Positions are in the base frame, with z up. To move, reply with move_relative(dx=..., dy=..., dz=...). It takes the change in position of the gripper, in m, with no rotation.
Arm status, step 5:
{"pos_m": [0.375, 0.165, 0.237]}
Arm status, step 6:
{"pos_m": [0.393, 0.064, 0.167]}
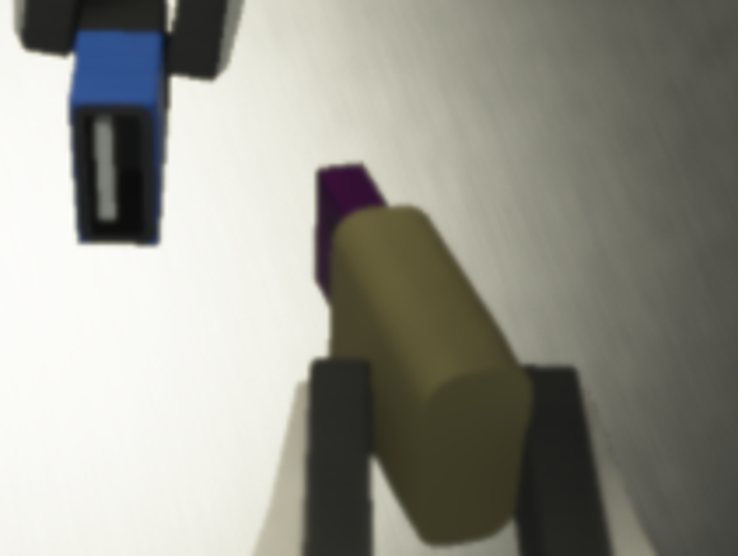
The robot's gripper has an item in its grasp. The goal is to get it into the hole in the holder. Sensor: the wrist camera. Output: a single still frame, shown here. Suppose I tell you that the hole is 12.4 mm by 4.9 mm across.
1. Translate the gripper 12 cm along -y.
move_relative(dx=0.000, dy=-0.120, dz=0.000)
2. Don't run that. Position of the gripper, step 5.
[0.375, 0.165, 0.237]
